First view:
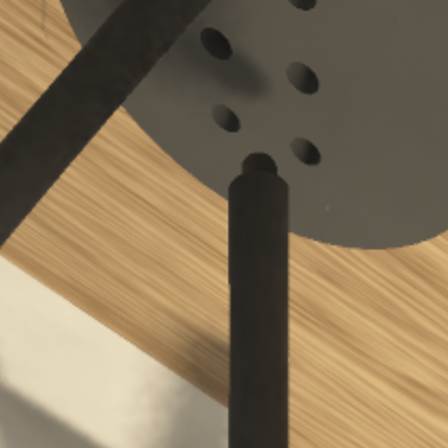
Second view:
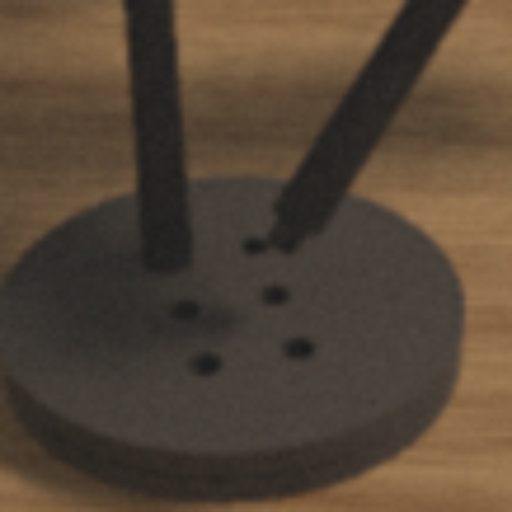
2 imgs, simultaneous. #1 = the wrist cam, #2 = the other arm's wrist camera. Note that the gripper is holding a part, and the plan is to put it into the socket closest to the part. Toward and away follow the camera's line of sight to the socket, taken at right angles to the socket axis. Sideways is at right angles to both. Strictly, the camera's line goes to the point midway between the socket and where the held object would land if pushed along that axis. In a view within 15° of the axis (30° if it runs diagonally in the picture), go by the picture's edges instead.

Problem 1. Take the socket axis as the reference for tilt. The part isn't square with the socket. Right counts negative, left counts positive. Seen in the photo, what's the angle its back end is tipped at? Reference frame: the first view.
-28°

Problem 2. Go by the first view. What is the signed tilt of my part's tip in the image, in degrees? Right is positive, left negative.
-28°

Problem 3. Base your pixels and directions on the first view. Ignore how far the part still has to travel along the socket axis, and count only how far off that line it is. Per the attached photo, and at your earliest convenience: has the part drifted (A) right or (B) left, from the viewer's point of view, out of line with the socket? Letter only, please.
A

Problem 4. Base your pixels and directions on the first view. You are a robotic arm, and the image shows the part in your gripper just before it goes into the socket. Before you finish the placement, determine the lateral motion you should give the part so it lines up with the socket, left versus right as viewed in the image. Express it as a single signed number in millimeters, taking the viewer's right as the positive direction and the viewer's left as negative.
-2.0 mm

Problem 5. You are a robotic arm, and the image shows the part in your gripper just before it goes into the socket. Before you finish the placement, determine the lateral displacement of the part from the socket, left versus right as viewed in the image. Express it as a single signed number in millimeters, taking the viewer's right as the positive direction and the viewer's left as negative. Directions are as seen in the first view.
+2.0 mm

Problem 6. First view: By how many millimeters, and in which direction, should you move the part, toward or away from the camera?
3.9 mm toward the camera

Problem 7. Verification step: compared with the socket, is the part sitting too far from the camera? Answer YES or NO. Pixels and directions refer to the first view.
YES
